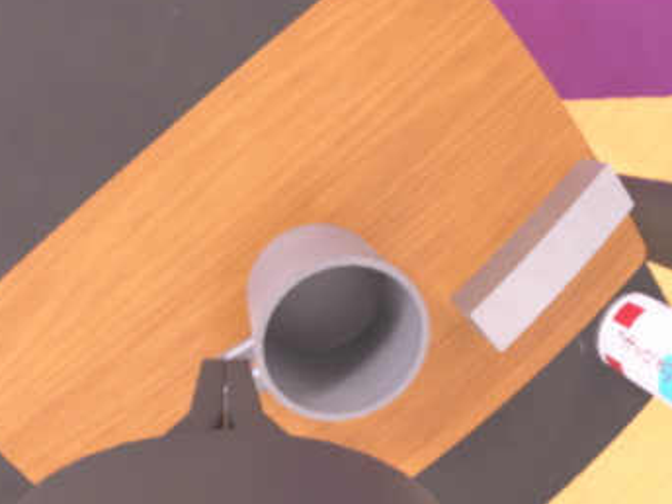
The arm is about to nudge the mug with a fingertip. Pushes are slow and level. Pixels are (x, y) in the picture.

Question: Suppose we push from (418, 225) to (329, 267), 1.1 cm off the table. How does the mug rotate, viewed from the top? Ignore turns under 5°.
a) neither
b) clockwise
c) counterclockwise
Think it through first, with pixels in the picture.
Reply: In the picture, it goes mostly left.
The center of mass is at (316, 316). Projected to the push's height, it's at (310, 303).
The push's line passes above the center of mass.
Pushing left, above the center of mass, turns it counterclockwise.
Answer: c
